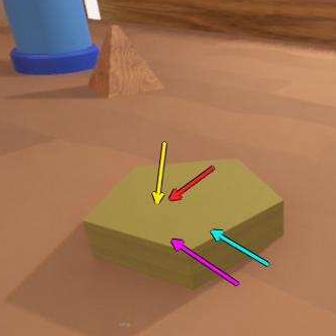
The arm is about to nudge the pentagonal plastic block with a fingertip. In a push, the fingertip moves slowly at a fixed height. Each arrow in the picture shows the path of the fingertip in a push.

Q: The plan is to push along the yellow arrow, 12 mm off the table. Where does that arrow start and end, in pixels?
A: From [164, 143] to [157, 201]

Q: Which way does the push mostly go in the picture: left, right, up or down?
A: down

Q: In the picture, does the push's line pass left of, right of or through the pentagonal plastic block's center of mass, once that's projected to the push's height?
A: Left of it

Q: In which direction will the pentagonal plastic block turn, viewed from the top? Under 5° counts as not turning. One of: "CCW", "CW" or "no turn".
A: CCW
